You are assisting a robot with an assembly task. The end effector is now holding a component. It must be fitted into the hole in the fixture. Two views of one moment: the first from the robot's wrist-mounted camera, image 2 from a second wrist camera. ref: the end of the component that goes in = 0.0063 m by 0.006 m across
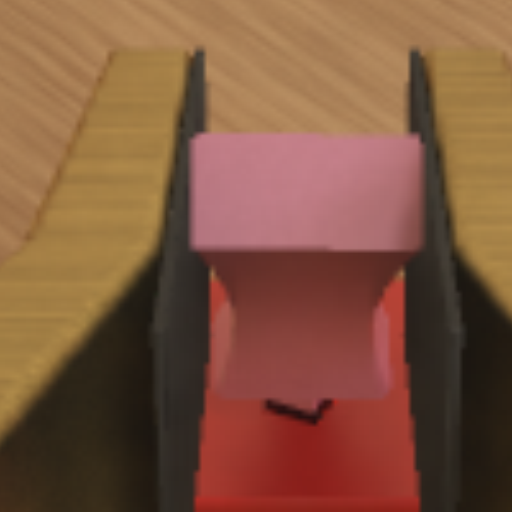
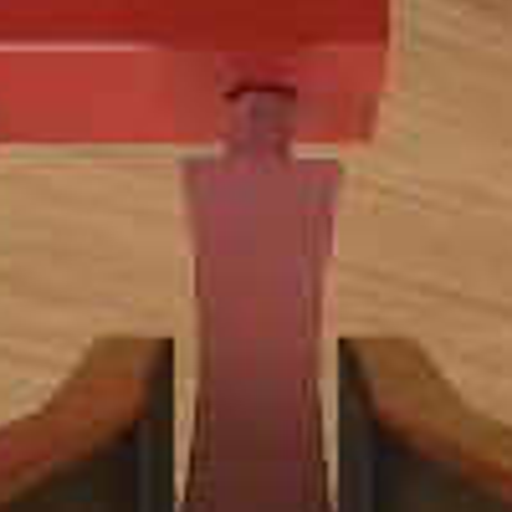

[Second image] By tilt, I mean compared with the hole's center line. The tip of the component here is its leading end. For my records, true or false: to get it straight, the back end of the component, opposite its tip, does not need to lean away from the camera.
False

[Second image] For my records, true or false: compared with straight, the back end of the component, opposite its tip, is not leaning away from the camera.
True

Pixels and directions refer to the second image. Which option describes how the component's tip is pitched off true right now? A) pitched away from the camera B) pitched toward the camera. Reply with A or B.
A
